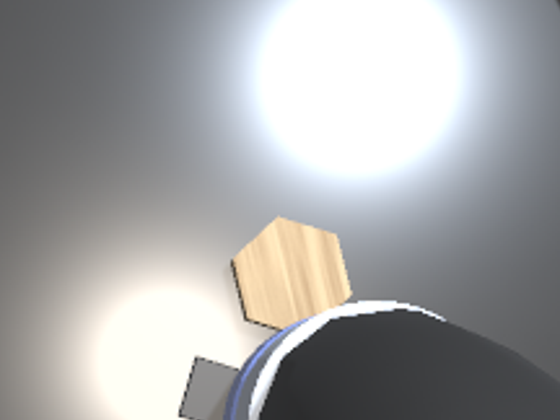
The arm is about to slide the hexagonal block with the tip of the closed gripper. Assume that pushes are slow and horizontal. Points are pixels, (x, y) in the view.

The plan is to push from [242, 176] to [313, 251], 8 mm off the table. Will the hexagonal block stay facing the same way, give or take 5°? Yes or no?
No
